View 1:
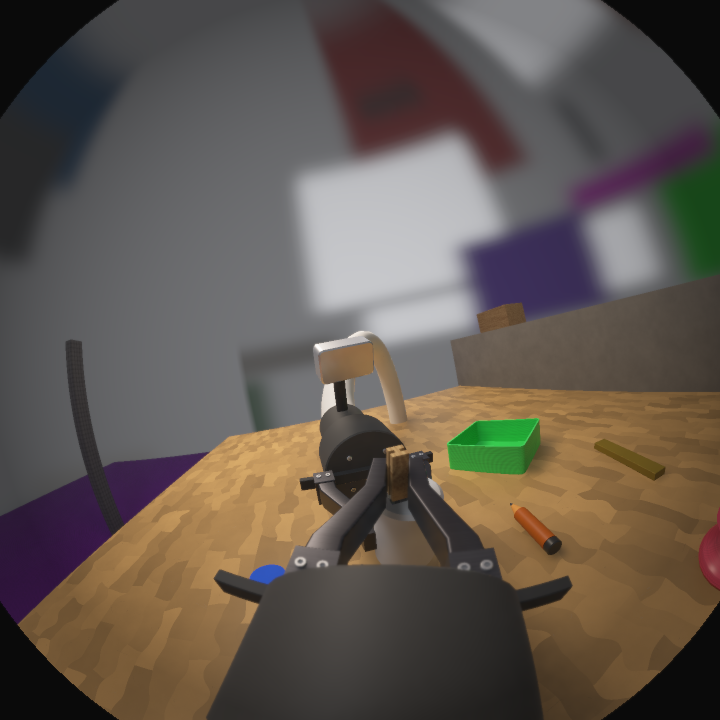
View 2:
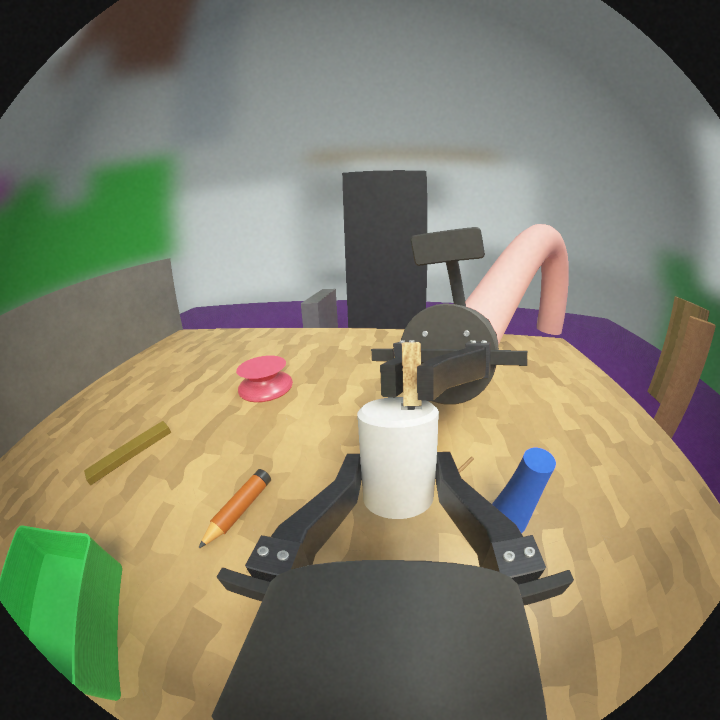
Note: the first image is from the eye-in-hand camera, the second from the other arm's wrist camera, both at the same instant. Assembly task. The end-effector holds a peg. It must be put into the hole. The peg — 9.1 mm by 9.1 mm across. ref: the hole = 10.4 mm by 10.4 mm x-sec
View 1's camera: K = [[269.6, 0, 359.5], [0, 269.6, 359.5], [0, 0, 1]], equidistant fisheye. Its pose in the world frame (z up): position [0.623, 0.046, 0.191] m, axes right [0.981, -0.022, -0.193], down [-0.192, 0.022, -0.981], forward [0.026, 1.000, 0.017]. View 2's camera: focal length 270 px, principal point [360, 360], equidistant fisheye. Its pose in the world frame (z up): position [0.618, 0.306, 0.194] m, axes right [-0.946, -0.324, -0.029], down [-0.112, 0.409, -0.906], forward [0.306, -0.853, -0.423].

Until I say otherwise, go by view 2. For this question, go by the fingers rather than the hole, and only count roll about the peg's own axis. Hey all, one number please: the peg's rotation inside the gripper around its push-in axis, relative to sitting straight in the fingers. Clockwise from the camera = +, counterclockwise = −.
-23°
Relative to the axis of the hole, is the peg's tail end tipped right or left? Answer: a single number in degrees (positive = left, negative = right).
0
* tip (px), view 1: [397, 494]
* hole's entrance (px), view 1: [397, 496]
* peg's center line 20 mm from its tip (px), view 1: [397, 468]
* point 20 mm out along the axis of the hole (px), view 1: [398, 470]
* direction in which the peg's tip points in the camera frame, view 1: [0.06, 0.97, 0.24]
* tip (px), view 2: [412, 403]
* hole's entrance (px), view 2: [411, 406]
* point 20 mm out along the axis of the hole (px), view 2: [410, 369]
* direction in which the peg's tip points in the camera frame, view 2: [0.06, 0.99, 0.15]
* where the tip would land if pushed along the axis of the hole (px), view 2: [412, 406]
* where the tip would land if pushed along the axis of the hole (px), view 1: [396, 496]
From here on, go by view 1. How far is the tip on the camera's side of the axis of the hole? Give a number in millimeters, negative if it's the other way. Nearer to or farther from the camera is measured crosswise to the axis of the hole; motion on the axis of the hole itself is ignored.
0
